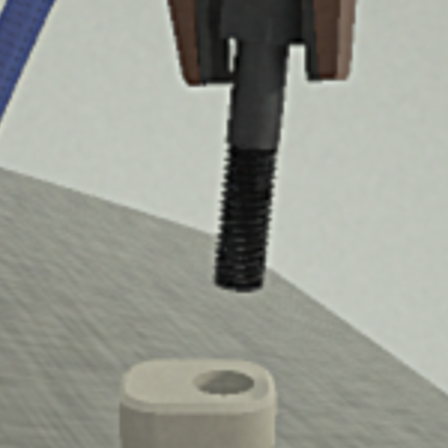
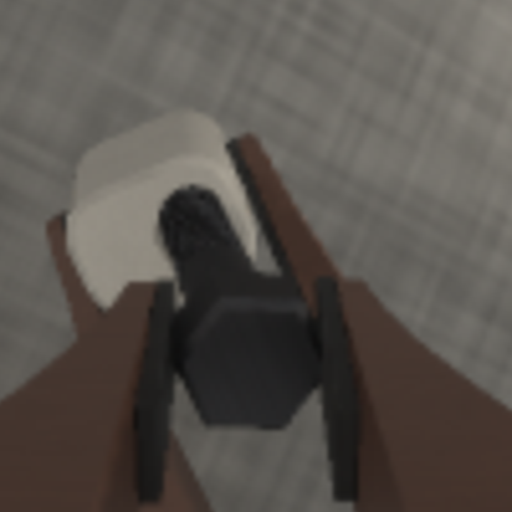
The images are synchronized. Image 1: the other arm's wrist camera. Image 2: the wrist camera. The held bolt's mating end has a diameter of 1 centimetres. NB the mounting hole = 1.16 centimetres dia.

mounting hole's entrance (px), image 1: [223, 382]
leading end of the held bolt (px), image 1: [238, 284]
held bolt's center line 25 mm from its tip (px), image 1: [251, 153]
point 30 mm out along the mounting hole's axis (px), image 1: [225, 224]
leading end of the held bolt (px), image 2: [191, 216]
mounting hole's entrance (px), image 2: [191, 234]
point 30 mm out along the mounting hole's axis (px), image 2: [198, 300]
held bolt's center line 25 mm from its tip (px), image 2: [215, 274]
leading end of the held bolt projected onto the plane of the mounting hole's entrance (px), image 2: [187, 184]
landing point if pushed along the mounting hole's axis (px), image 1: [236, 366]
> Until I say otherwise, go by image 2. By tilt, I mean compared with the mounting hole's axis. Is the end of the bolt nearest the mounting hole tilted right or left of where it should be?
left
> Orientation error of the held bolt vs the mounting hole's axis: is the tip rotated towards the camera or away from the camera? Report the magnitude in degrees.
1 deg towards
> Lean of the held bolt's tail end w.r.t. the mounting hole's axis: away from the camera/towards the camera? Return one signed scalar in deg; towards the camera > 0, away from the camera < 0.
-1
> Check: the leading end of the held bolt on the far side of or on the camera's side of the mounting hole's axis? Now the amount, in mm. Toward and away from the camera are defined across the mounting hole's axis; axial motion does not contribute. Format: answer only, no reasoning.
8.3 mm to the camera's side
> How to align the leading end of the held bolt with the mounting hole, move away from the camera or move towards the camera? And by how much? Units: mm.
8.3 mm away
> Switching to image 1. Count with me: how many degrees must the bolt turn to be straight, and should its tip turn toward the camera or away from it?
2 degrees, toward the camera.
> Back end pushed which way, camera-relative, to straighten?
Away from the camera.
